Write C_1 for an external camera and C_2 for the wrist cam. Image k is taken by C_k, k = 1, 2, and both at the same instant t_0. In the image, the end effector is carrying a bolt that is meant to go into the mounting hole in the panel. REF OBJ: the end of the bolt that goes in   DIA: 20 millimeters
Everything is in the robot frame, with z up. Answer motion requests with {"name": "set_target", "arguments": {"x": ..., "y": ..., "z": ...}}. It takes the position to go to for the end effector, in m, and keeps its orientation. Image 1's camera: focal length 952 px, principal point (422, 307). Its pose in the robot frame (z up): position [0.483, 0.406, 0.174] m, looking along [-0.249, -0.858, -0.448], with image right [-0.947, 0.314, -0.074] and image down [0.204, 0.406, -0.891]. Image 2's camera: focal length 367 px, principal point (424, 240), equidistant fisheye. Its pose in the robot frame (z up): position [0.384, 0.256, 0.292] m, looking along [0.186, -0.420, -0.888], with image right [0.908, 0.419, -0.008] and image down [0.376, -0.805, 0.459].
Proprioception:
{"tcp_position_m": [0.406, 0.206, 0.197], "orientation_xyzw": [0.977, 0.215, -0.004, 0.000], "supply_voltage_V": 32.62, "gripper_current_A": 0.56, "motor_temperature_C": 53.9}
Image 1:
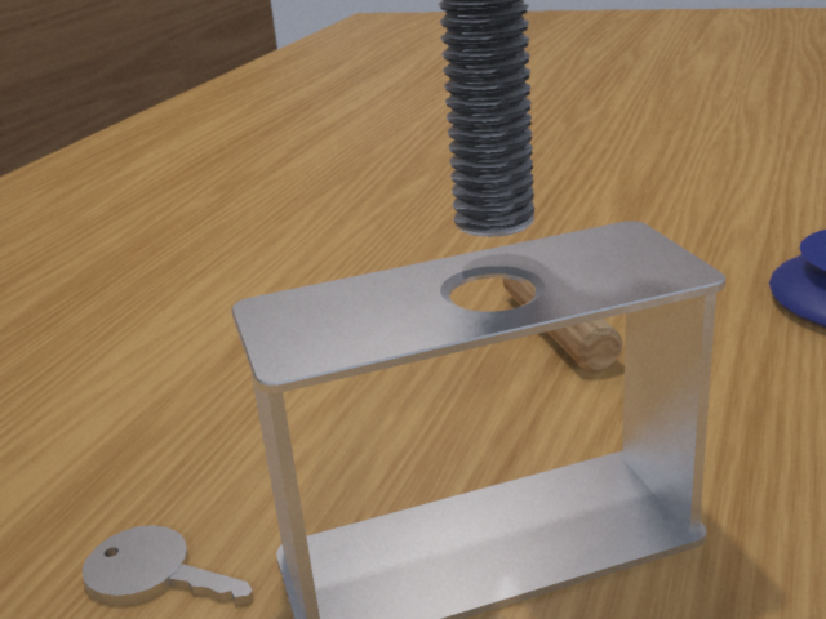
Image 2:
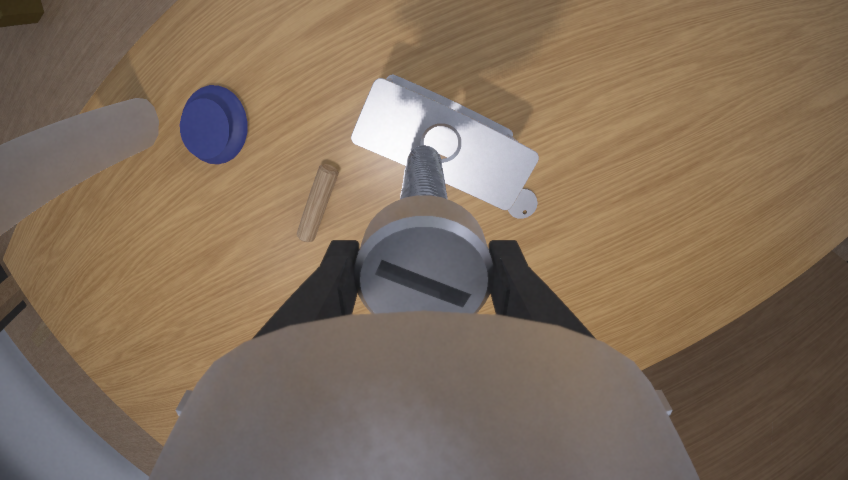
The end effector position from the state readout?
[0.406, 0.206, 0.197]
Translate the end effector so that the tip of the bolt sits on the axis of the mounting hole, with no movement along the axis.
{"name": "set_target", "arguments": {"x": 0.412, "y": 0.218, "z": 0.197}}
